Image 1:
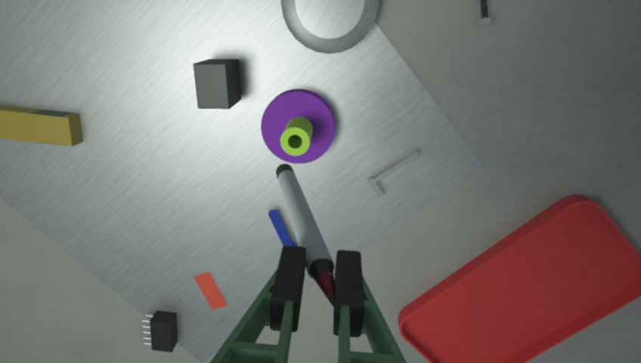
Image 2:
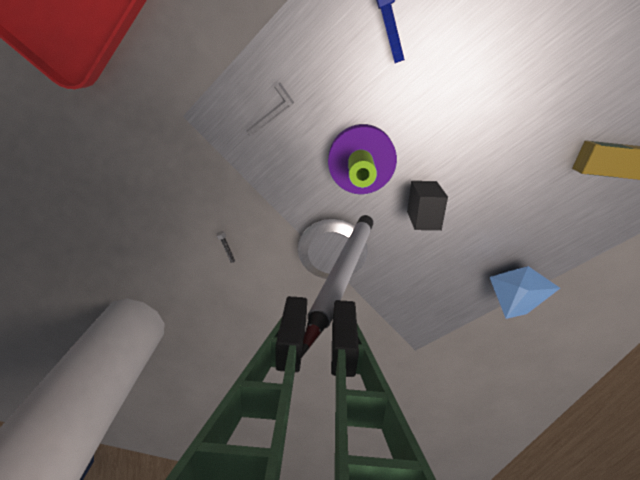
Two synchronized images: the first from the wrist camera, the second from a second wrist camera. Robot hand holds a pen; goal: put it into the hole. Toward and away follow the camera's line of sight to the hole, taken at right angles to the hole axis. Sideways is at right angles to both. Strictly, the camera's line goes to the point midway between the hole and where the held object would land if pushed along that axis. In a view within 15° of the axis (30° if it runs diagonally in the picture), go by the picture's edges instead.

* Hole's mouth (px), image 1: (295, 141)
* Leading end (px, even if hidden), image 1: (284, 171)
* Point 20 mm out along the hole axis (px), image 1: (292, 149)
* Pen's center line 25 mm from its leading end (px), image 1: (290, 187)
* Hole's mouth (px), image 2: (362, 174)
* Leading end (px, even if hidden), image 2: (366, 221)
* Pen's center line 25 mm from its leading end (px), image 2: (357, 238)
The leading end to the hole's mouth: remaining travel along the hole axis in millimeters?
Unclear from this far: probably 57 to 89 mm. A closer look would settle it.
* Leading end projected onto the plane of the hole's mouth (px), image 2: (359, 180)
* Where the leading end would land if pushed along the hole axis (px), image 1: (297, 135)
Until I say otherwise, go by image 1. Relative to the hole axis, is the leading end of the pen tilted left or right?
Left
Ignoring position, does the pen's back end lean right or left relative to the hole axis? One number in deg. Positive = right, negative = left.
14.3
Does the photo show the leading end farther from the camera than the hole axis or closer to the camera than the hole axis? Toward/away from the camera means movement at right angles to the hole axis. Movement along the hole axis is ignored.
Closer
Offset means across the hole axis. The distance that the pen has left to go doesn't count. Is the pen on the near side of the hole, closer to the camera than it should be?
Yes
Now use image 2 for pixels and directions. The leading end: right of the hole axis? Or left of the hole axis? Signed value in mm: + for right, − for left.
-3.2
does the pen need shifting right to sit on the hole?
yes
